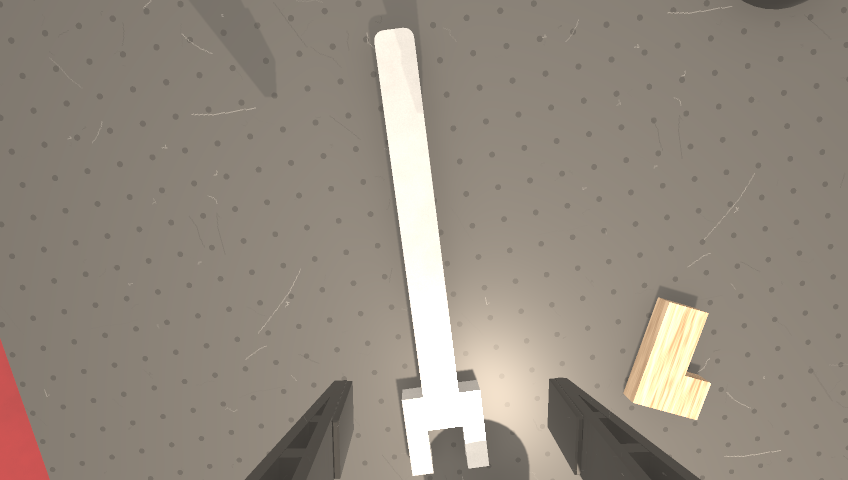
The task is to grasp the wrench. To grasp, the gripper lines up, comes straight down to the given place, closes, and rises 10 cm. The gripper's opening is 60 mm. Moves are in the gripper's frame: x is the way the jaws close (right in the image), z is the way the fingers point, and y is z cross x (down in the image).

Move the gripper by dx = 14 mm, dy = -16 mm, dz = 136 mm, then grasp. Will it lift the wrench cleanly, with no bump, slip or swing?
No.
